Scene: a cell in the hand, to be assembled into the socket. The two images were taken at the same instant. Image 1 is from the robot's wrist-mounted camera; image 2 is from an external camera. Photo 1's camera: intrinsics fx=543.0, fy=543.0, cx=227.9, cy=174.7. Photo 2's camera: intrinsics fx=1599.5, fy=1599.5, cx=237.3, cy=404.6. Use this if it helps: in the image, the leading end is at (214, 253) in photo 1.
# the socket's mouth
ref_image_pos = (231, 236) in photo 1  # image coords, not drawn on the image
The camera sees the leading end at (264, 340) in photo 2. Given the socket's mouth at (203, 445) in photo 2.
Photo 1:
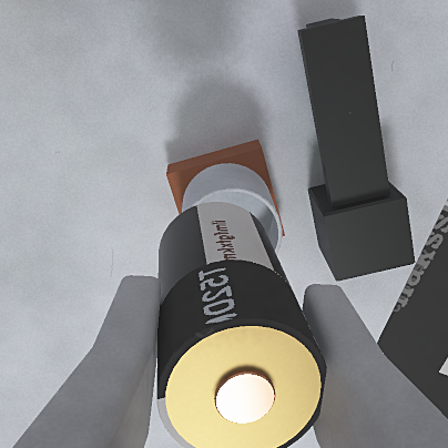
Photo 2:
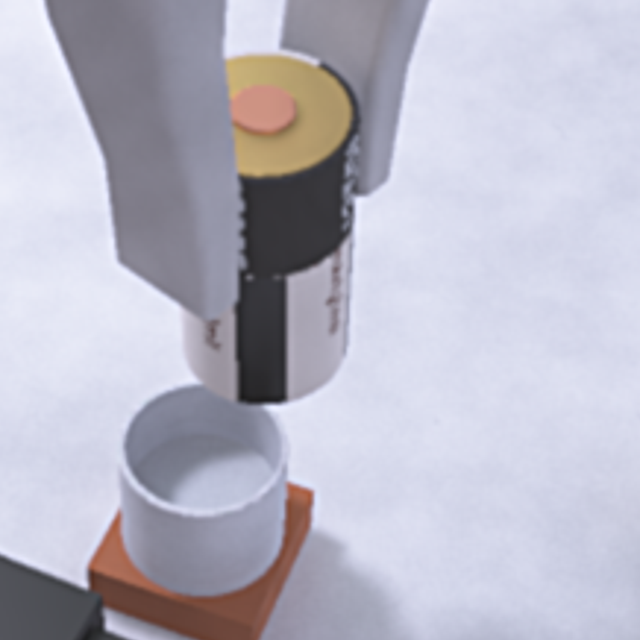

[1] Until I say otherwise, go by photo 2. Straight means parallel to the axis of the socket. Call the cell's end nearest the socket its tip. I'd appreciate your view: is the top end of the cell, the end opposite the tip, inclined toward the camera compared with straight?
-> Yes
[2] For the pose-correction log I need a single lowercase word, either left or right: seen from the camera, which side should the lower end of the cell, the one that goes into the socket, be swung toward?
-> left
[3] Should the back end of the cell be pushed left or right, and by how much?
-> Right, 2°
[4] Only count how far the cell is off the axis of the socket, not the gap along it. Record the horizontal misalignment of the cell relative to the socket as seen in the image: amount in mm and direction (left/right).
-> 12.0 mm right
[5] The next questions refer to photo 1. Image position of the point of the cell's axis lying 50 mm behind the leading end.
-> (236, 358)
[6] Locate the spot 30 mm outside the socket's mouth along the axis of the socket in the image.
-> (237, 275)
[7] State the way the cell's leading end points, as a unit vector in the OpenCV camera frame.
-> [-0.12, -0.30, 0.95]
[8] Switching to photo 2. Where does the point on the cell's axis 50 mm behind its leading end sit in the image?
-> (263, 159)
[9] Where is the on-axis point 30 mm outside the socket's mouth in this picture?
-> (203, 353)
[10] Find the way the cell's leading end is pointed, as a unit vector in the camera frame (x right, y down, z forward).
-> [0.02, 0.60, 0.80]
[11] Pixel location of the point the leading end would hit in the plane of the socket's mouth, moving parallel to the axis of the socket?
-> (259, 446)
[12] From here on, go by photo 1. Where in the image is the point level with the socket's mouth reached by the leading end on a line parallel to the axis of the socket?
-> (211, 211)
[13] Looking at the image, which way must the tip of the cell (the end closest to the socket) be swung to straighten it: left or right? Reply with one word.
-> right
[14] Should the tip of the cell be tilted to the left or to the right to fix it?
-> The tip should be tilted to the right.
